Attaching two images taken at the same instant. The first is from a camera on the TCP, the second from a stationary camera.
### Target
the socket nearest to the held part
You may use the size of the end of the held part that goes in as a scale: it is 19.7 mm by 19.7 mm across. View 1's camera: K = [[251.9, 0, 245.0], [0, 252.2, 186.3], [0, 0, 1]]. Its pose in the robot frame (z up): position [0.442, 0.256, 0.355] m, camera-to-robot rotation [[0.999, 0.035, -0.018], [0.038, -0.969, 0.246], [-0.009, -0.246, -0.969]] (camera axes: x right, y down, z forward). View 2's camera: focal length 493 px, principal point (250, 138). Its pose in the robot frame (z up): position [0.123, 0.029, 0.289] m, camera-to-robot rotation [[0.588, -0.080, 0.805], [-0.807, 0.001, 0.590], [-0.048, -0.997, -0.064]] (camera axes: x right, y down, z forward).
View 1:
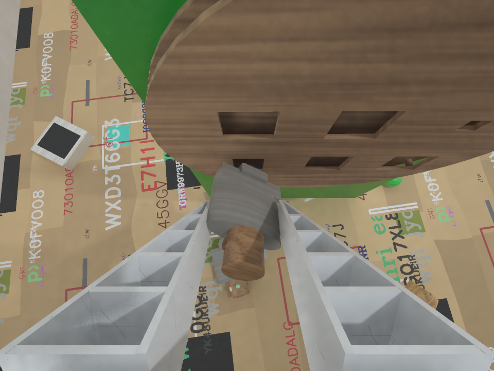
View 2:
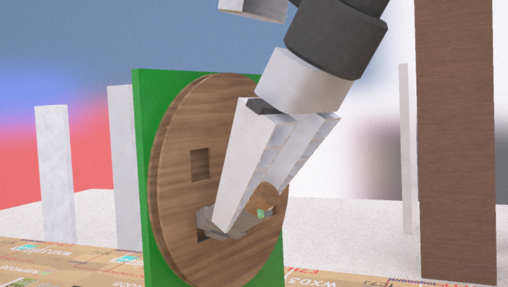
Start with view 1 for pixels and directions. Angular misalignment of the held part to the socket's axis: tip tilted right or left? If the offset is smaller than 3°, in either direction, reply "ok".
ok

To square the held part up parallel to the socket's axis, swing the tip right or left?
left

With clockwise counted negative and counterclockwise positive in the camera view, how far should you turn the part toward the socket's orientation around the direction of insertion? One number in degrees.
+29°

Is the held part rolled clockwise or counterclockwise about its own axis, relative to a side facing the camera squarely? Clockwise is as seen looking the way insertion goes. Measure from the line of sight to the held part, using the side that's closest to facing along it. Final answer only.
clockwise

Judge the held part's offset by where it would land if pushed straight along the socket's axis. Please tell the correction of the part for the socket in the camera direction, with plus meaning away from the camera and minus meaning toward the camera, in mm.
-2.2 mm

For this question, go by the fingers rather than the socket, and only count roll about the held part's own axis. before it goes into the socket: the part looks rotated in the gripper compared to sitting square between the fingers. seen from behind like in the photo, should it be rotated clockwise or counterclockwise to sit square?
counterclockwise

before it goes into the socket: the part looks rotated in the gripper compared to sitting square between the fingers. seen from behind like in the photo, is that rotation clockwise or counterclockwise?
clockwise

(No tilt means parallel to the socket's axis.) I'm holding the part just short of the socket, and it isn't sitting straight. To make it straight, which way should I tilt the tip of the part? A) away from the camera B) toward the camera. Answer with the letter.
B
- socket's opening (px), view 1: (248, 164)
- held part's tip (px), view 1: (248, 171)
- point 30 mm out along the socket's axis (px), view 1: (248, 205)
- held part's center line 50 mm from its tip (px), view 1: (245, 229)
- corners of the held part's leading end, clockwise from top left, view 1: (245, 163), (259, 169), (251, 178), (237, 173)
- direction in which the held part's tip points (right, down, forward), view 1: [0.04, -0.72, 0.70]
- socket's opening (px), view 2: (204, 228)
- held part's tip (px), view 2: (209, 230)
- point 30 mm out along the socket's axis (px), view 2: (232, 231)
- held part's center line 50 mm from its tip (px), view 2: (247, 206)
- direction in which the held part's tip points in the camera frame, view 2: [-0.67, 0.50, 0.55]
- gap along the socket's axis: 4.6 mm
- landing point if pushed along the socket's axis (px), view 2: (205, 230)
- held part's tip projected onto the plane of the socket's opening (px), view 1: (248, 165)
